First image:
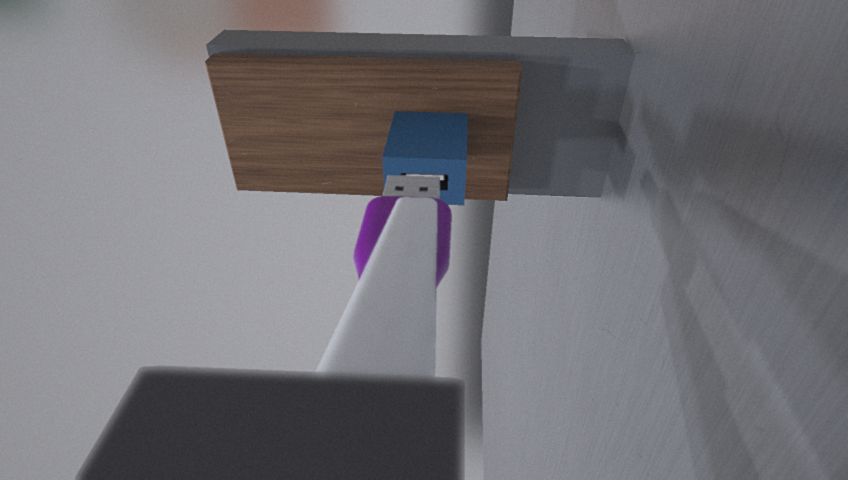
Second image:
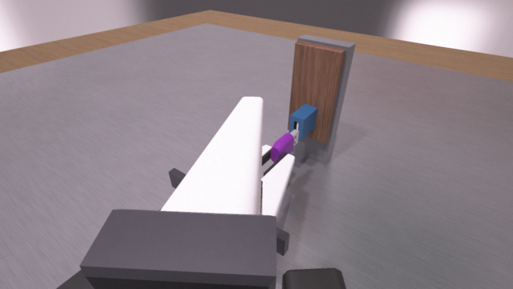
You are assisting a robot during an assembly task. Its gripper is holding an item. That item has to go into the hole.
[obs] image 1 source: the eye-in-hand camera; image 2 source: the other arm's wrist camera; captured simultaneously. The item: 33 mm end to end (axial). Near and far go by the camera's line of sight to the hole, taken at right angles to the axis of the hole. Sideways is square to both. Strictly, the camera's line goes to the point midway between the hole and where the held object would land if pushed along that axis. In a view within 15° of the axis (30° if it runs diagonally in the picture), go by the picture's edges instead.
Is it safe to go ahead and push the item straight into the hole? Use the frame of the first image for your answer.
Not yet. Move the item 2.4 mm right and 7.3 mm farther from the camera. Then guide it straight in.
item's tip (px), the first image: (413, 183)
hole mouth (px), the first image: (424, 181)
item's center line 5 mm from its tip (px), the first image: (411, 195)
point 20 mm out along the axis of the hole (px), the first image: (418, 228)
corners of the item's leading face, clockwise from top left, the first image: (387, 174), (440, 176), (440, 193), (388, 191)
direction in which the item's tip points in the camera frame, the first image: [0.07, -0.61, 0.79]
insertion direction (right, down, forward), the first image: [0.07, -0.61, 0.79]
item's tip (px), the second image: (296, 135)
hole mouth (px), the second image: (296, 127)
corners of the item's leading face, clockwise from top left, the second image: (294, 129), (299, 130), (297, 142), (293, 140)
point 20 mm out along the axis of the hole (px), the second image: (284, 137)
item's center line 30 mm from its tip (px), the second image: (277, 153)
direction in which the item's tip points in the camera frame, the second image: [0.59, -0.46, 0.66]
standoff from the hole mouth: 13.3 mm
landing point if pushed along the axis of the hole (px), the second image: (303, 129)
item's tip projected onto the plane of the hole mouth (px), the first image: (418, 155)
